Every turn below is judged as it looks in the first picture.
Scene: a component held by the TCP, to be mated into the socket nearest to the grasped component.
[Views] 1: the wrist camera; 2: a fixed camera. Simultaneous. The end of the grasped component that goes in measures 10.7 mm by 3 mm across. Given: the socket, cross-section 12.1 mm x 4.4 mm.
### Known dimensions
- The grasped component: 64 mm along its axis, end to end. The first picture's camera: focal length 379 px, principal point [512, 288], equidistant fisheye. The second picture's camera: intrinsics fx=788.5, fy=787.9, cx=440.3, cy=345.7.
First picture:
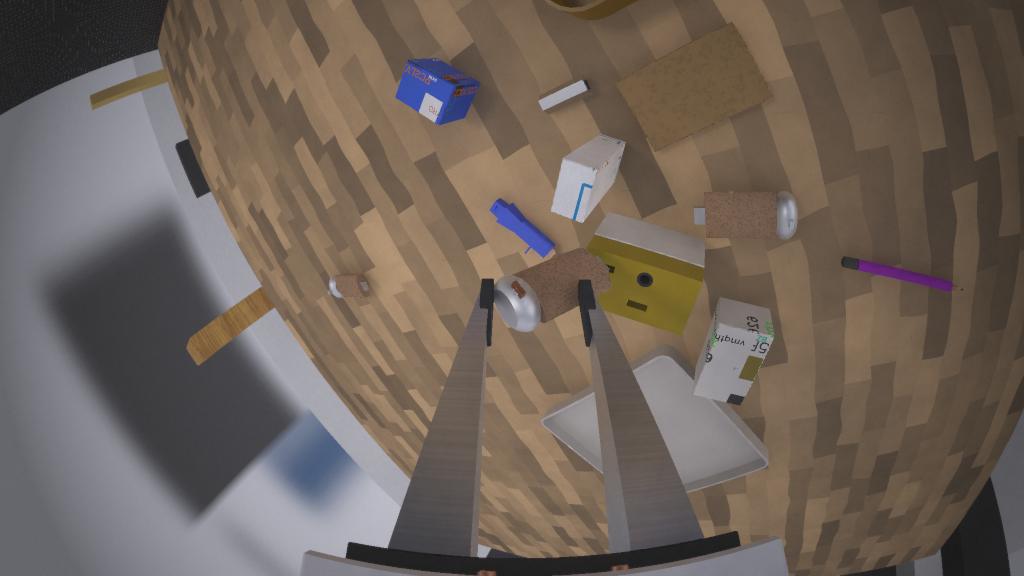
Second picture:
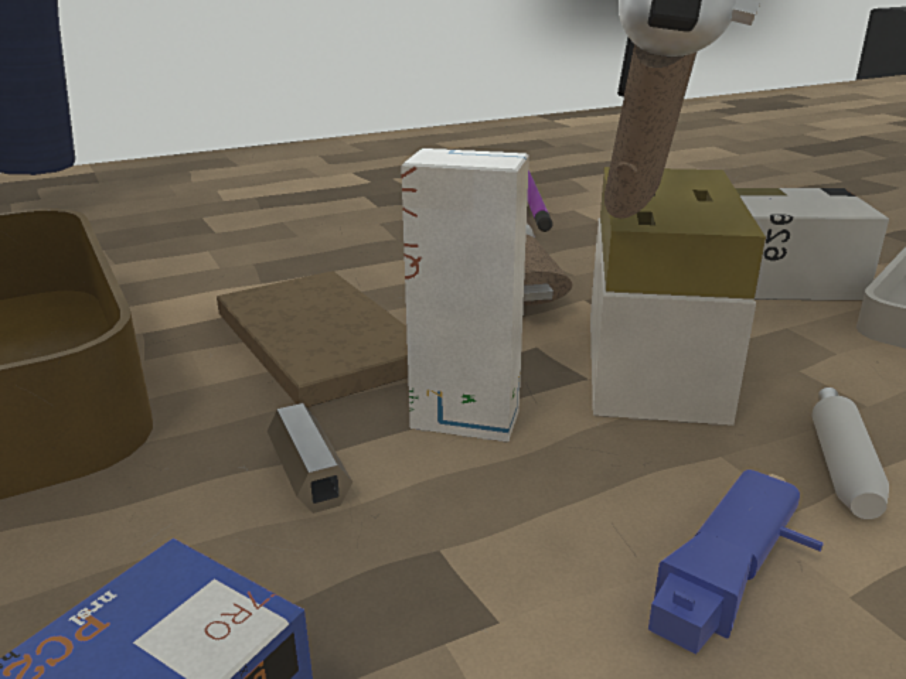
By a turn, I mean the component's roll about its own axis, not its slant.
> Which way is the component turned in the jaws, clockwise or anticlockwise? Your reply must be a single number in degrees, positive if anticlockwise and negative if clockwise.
-19
